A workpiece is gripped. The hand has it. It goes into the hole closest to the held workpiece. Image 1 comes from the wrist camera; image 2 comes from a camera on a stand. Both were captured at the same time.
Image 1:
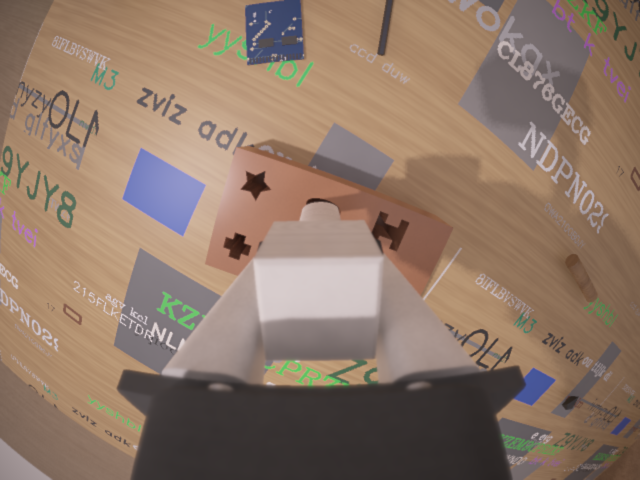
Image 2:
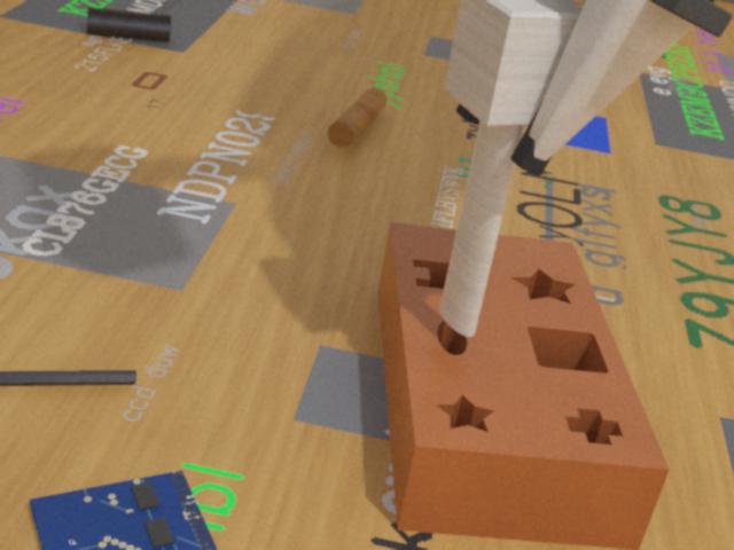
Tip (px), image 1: (320, 209)
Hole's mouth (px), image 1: (323, 208)
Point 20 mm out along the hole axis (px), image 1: (323, 217)
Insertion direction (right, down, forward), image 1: [0.00, -0.31, 0.95]
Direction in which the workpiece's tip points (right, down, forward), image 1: [0.00, -0.31, 0.95]
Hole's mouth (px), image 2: (452, 337)
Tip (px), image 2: (457, 320)
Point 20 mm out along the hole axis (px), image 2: (464, 282)
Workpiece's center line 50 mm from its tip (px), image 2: (490, 171)
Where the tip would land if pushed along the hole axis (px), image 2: (452, 340)
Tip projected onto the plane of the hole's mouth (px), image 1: (320, 206)
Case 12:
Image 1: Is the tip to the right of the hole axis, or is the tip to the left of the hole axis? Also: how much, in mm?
Left, 2 mm
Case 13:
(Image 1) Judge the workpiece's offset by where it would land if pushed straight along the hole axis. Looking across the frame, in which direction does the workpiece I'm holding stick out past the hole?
To the left.
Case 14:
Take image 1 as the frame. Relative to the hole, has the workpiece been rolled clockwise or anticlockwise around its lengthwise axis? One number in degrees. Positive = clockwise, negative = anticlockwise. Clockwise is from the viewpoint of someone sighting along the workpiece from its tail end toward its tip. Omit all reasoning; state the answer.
-21
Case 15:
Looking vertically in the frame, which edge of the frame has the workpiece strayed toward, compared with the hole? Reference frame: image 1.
The top edge
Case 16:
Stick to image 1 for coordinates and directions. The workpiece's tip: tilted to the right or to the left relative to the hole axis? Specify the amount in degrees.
0 degrees
